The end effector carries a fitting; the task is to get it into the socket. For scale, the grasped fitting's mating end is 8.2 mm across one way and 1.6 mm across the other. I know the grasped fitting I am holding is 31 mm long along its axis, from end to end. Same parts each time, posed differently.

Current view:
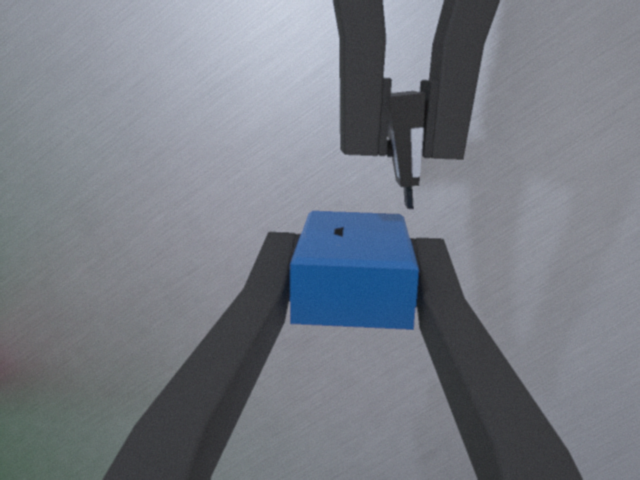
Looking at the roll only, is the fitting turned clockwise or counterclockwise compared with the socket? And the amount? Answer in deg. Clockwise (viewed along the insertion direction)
Counterclockwise, 5°
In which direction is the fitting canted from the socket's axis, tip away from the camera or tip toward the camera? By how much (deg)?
0°
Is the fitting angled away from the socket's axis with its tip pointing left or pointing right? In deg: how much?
Right, 7°
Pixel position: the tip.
(408, 206)

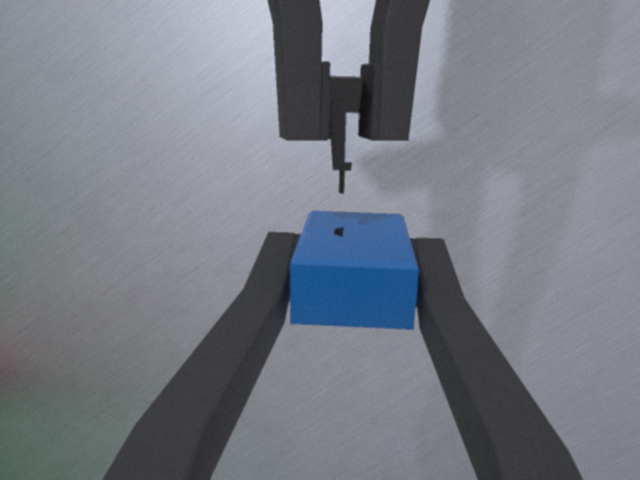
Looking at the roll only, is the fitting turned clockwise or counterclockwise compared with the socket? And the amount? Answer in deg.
0°
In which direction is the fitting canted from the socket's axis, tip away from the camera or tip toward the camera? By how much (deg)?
0°
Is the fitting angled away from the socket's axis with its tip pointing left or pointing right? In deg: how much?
0°
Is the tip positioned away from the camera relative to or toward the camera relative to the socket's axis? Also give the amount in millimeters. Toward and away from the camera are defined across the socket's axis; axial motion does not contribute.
0 mm
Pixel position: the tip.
(341, 191)

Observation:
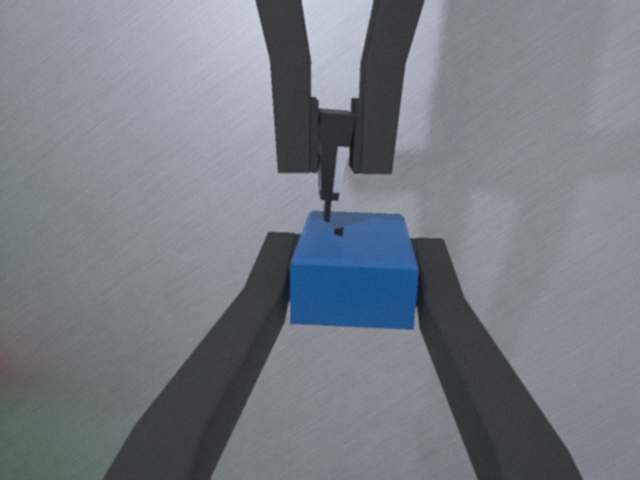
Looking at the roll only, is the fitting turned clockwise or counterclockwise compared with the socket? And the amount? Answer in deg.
Counterclockwise, 7°
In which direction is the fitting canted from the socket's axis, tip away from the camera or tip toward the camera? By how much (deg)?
Toward, 1°
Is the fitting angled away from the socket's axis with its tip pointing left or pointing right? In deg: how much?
Left, 4°
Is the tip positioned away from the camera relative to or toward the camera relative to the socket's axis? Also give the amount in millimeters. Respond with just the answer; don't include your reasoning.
Away, 4 mm
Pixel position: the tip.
(326, 219)

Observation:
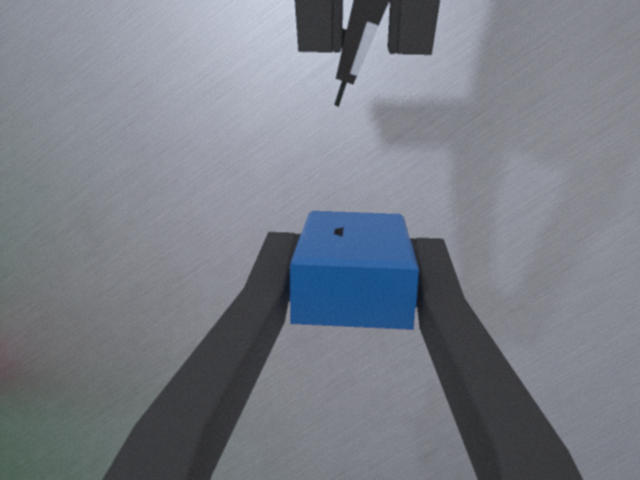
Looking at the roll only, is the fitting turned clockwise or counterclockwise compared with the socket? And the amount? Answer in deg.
Counterclockwise, 1°
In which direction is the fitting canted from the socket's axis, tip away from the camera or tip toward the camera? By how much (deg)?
Away, 2°
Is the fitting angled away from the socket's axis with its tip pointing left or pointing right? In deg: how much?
Left, 17°
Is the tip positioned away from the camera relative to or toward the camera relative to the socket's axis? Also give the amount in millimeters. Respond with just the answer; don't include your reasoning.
Away, 1 mm
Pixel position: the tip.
(336, 105)

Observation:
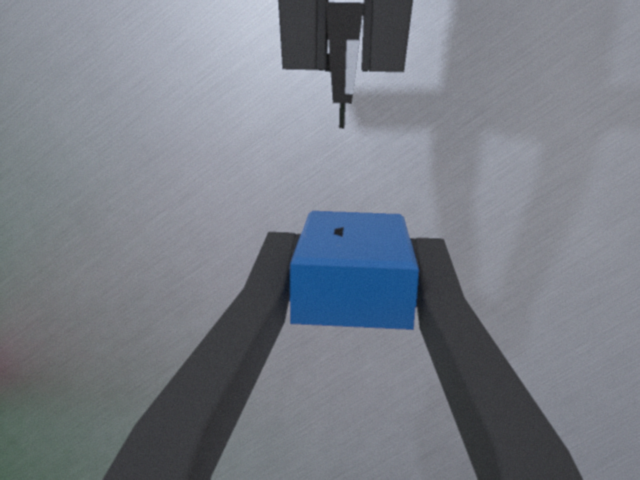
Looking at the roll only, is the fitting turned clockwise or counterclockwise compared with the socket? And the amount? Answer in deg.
0°
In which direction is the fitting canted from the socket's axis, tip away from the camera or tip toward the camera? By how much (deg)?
0°
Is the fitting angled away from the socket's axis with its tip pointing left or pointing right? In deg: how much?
0°
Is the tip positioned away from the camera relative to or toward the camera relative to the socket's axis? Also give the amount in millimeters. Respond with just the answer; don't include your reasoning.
0 mm
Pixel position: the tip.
(341, 127)

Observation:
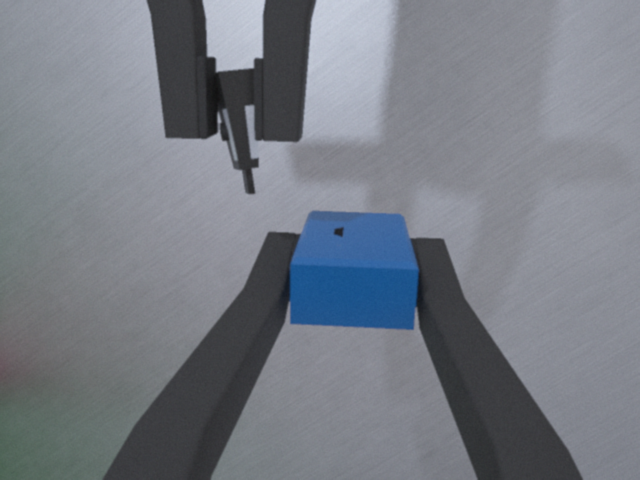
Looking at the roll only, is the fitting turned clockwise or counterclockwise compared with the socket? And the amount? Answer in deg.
Counterclockwise, 22°
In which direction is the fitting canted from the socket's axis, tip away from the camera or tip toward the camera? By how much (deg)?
Toward, 6°
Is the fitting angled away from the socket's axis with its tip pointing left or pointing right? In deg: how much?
Right, 8°
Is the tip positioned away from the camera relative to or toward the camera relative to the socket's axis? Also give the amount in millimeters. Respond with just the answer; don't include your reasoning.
Toward, 7 mm
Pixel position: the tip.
(249, 193)

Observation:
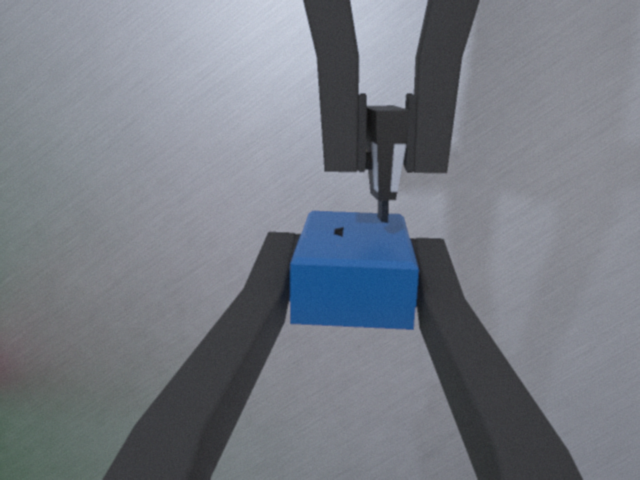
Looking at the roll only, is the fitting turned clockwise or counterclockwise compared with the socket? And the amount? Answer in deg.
Counterclockwise, 12°
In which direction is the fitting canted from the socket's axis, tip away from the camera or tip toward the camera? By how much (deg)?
0°
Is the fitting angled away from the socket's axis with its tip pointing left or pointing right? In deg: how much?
Right, 1°
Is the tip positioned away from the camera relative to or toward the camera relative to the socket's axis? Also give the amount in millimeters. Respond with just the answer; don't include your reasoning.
Toward, 1 mm
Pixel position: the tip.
(382, 219)

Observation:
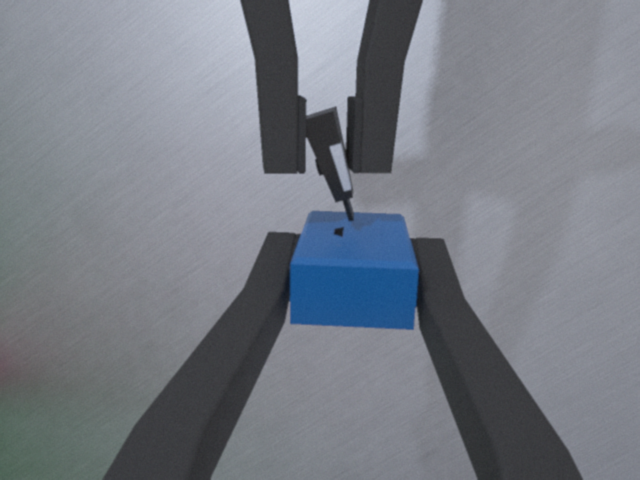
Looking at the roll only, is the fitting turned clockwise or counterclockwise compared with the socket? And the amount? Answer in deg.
0°
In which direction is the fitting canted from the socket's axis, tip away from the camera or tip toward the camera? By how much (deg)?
Toward, 1°
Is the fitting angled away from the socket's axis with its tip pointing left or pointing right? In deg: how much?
Right, 19°
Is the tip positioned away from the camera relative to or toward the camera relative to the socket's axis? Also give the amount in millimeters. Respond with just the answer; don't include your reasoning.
Away, 1 mm
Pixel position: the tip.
(351, 218)
